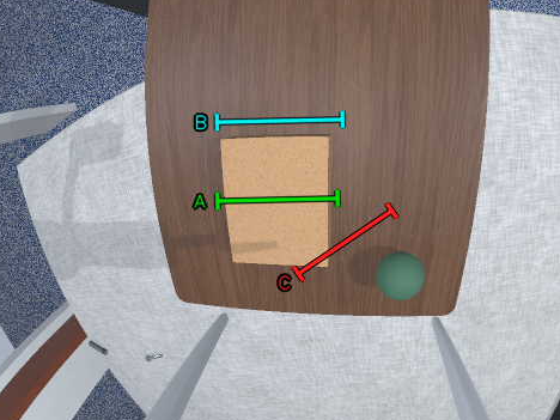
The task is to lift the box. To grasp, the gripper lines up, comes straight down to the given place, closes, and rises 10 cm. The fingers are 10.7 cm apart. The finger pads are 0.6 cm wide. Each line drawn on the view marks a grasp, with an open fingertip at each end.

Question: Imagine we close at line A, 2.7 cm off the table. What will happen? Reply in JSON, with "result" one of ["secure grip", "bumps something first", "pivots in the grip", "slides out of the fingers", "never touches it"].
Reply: {"result": "secure grip"}
